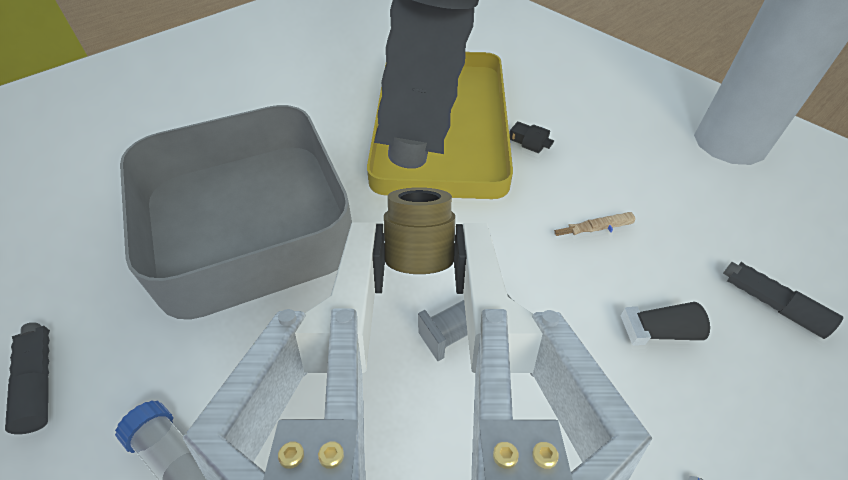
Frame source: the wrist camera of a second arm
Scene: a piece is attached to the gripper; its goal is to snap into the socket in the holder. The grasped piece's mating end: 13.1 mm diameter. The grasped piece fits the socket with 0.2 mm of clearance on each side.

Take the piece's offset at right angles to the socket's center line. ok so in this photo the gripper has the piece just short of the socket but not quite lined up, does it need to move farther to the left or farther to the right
farther to the right
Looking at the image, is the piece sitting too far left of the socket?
Yes
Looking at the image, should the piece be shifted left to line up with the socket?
No
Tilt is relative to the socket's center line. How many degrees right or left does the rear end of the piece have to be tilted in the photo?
9° left.
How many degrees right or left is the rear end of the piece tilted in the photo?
9° right.
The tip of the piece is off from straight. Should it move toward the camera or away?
toward
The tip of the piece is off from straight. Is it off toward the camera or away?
away
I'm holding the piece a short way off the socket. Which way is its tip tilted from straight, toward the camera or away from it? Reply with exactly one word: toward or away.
away
